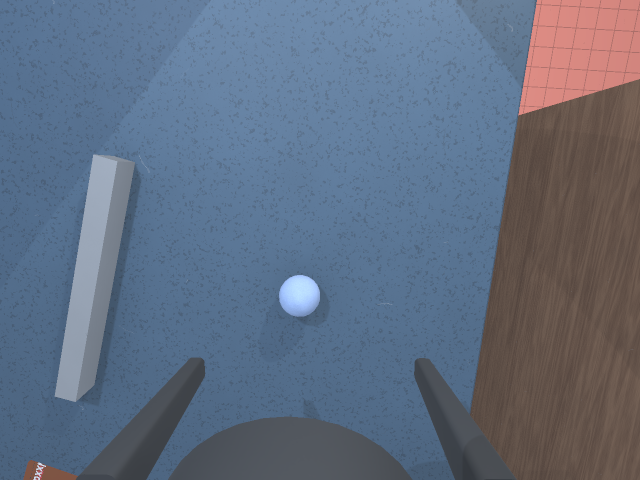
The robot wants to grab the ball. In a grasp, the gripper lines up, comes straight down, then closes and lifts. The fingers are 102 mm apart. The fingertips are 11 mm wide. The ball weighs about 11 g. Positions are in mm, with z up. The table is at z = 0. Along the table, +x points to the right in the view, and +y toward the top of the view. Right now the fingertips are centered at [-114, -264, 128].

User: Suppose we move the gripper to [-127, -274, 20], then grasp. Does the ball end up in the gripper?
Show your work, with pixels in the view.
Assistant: Open fingertips: [236, 305] and [364, 305]
Their height above the table: 20 mm
Way in: clear.
The fingers overlap it by 13 mm from their tips.
Width at the pads: 30 mm
Once gripped, the pads press on it about 20° from head-on.
Weight: about 11 g
Center of mass: [299, 295], 7 mm horizontally from the middle of where it's gripped
The pads can hold that.
Answer: Yes.

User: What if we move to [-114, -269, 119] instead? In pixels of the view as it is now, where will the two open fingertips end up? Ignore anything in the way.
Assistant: [211, 368] and [409, 369]

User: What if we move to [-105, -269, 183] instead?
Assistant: [175, 469] and [480, 472]
